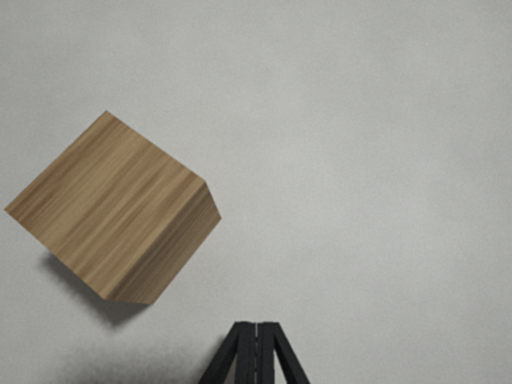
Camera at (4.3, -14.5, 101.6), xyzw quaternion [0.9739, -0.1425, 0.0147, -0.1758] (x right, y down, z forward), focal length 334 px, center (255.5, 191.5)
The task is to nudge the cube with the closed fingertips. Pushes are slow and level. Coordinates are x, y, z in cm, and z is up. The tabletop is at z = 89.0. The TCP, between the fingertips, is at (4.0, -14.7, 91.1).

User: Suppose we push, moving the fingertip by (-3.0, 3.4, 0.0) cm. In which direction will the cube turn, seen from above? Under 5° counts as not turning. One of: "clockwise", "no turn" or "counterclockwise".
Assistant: clockwise

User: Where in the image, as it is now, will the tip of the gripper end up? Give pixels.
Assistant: (137, 246)

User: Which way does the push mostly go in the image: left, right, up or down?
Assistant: left

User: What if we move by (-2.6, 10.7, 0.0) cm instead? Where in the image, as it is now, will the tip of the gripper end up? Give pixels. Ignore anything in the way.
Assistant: (115, 67)

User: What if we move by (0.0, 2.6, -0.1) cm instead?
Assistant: (234, 244)

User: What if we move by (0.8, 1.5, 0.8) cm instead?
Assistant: (269, 265)
